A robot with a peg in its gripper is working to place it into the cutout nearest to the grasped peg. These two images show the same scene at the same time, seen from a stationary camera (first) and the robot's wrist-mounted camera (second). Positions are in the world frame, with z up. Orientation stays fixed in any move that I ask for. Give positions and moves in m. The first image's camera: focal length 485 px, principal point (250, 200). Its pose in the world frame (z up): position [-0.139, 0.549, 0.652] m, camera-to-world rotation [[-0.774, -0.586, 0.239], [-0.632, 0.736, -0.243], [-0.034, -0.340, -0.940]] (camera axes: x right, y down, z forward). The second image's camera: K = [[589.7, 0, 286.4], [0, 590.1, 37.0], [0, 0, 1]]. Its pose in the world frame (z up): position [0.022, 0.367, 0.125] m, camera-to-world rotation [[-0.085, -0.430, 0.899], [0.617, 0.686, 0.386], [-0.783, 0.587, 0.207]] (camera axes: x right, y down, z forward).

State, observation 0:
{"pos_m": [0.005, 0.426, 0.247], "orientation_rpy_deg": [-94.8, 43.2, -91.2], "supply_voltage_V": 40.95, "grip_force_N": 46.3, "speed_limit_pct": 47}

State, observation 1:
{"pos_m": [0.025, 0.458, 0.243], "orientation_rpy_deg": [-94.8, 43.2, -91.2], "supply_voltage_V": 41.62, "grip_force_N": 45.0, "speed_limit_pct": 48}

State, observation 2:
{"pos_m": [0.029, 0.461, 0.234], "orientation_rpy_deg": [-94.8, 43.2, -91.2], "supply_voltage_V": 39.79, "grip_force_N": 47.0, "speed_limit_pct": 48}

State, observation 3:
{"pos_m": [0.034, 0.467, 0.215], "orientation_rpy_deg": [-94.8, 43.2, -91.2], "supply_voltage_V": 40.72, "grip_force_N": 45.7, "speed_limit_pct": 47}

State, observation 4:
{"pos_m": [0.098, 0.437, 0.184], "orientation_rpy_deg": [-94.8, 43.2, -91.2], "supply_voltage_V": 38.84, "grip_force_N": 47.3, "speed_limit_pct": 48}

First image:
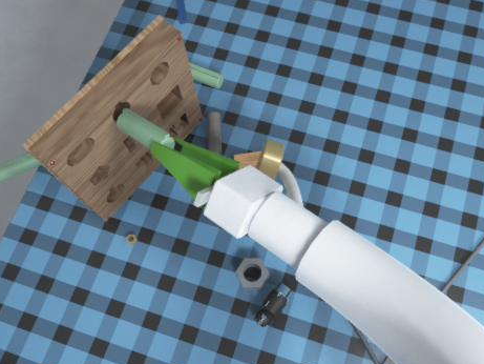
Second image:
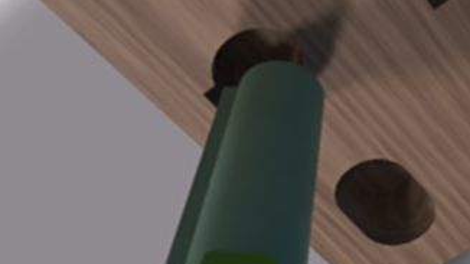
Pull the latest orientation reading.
[-94.8, 43.2, -91.2]
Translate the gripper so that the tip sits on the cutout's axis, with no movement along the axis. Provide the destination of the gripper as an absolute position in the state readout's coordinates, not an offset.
[0.098, 0.432, 0.187]
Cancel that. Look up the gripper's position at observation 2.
[0.029, 0.461, 0.234]
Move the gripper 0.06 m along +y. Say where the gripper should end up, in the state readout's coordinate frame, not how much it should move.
[0.098, 0.497, 0.184]
